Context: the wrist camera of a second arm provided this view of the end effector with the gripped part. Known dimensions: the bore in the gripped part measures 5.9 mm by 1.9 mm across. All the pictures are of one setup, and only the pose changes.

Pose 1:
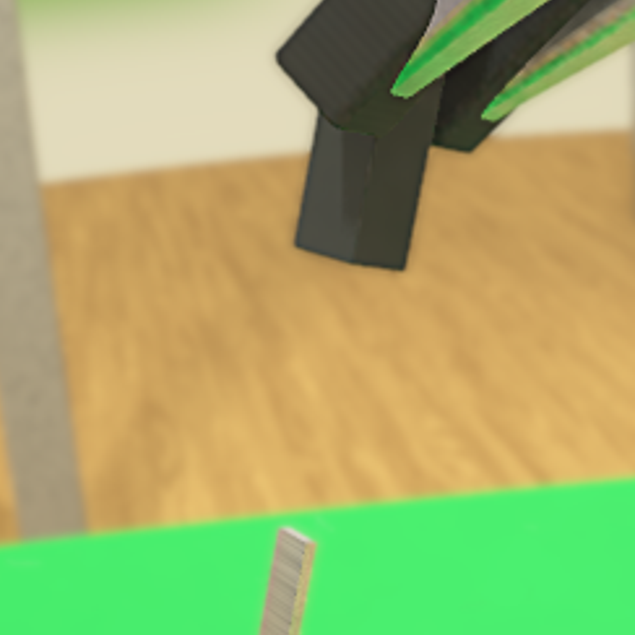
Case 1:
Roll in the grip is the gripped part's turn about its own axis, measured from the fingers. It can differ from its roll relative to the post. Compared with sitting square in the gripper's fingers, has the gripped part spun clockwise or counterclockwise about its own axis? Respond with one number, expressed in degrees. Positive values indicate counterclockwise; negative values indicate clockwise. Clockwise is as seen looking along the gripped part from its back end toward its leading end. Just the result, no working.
-26
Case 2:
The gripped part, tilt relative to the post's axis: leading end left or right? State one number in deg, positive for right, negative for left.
0
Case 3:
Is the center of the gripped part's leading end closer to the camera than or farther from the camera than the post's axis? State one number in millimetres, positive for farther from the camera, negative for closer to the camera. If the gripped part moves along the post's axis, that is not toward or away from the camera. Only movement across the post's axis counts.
0.1
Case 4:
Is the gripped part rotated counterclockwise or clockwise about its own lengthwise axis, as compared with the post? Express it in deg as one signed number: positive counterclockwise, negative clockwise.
0
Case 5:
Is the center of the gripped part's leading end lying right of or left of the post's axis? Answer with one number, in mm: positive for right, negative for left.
-0.1

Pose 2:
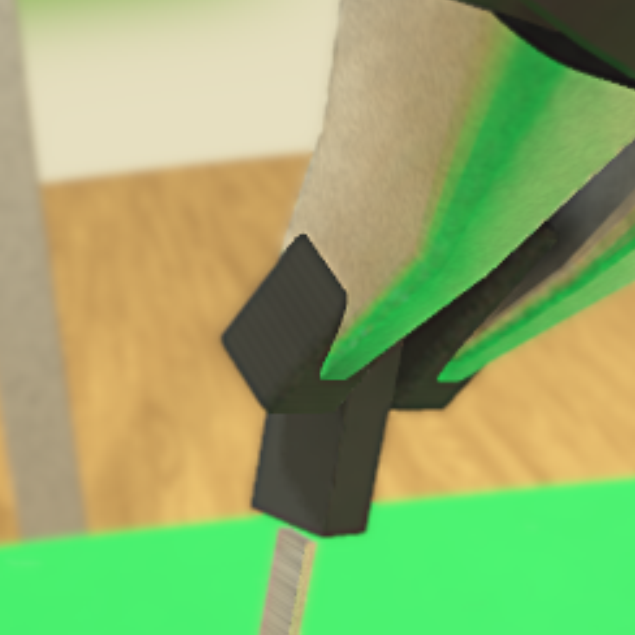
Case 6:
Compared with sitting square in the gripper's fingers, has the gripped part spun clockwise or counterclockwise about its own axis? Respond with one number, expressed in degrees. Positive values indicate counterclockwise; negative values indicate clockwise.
0
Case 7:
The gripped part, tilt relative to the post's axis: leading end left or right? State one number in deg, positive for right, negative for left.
0
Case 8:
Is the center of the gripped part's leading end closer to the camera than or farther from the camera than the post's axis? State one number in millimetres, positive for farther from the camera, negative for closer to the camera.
-1.0
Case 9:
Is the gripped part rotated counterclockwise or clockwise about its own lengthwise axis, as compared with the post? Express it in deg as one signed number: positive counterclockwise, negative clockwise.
13
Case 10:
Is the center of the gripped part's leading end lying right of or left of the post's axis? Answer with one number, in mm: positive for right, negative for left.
0.7

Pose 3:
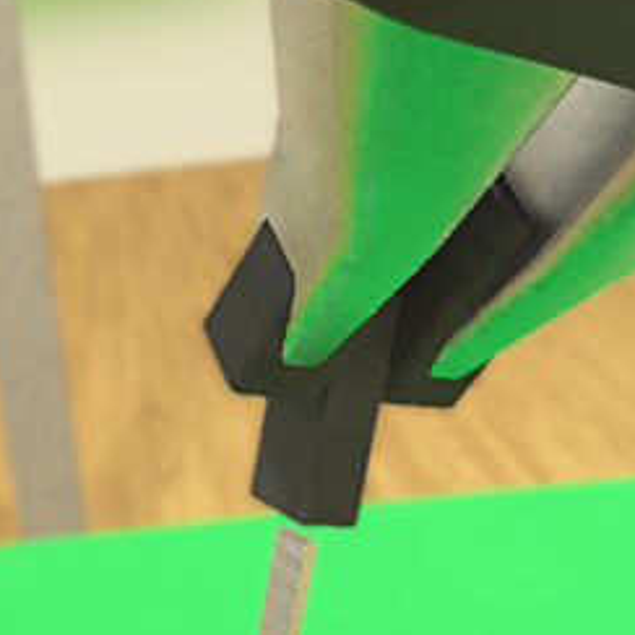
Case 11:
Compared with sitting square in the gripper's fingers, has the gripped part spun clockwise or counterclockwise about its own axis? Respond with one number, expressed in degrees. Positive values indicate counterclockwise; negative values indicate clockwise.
0
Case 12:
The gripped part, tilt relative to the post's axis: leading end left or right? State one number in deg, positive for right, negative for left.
0
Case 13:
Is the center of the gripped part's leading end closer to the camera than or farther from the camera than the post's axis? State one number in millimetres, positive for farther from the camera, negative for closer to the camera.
0.0
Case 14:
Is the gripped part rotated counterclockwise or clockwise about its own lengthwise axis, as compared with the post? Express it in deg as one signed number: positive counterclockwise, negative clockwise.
0
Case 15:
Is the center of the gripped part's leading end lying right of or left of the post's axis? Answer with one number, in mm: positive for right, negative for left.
0.0

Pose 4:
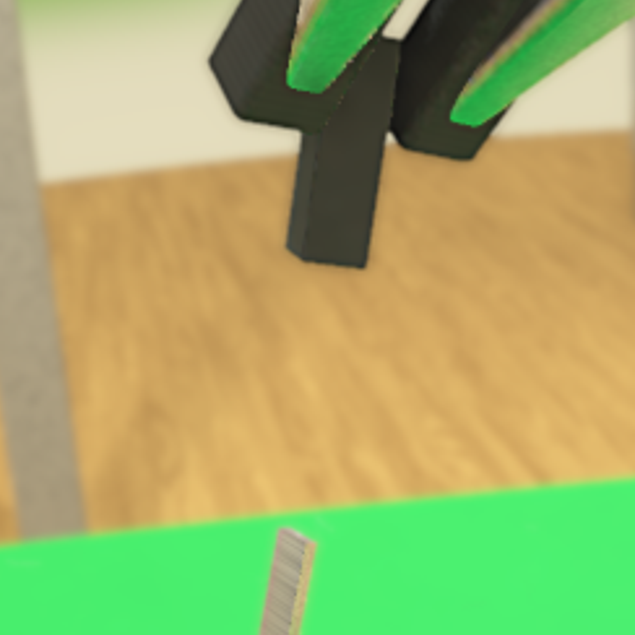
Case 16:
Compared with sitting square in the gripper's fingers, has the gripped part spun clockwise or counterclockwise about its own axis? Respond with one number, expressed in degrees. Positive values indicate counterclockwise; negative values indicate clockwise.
-23
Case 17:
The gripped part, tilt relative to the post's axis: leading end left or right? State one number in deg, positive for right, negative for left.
2
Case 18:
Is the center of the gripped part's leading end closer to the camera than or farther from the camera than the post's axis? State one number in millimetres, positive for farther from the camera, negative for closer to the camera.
6.0
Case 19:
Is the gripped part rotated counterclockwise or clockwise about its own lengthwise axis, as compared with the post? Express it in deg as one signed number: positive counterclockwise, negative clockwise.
-22
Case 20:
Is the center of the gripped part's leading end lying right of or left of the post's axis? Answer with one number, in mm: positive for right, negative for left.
-2.4

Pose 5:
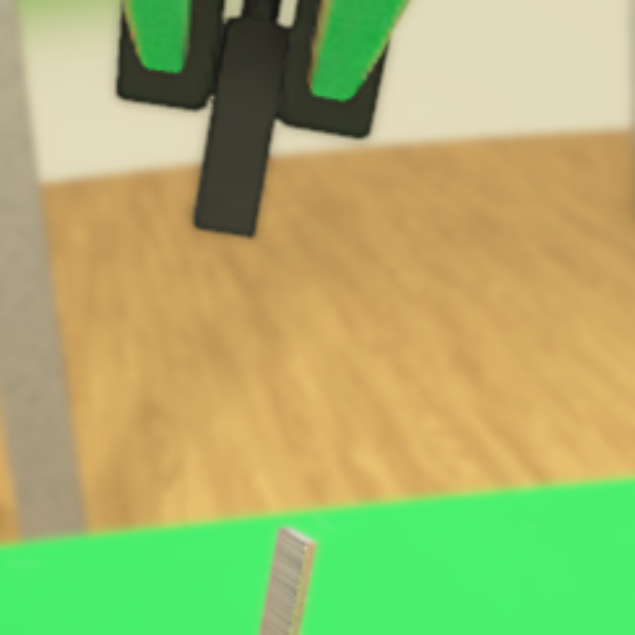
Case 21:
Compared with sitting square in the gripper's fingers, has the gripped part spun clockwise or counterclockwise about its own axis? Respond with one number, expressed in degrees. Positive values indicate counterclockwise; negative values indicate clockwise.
6
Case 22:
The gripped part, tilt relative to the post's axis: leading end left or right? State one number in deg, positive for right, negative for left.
0
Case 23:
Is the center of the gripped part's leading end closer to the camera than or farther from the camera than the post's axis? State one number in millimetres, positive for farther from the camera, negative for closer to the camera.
19.3
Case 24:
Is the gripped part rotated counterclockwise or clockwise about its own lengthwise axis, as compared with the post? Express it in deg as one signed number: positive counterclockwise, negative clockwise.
-27
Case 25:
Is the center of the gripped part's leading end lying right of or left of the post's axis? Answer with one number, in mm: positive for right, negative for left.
-13.5
